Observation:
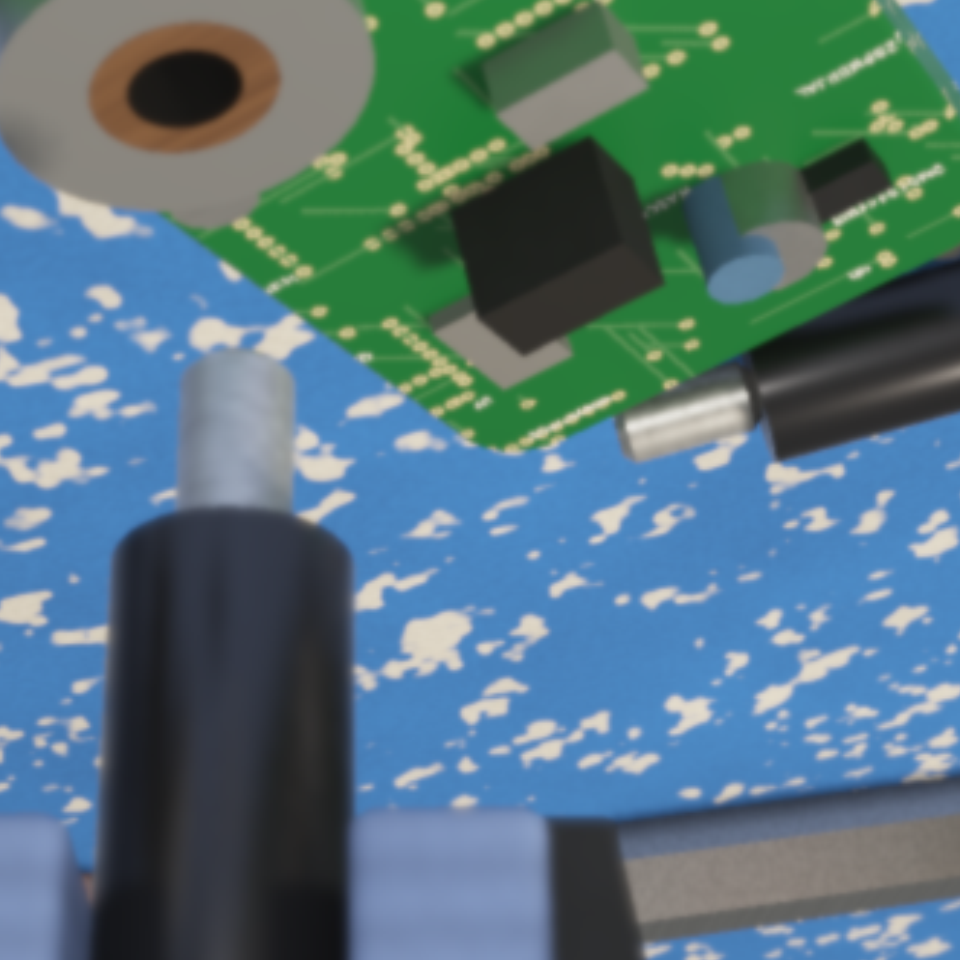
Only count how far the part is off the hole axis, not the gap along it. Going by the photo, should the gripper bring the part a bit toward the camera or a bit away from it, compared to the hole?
A bit toward the camera, 1 mm.

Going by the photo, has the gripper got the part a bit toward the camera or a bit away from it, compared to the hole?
A bit away from the camera, 1 mm.

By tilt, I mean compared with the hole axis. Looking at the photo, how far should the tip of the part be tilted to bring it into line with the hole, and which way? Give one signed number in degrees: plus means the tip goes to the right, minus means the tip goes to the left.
-10°

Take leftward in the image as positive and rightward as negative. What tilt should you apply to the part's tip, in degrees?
10°

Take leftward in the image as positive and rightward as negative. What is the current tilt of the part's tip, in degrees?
-10°
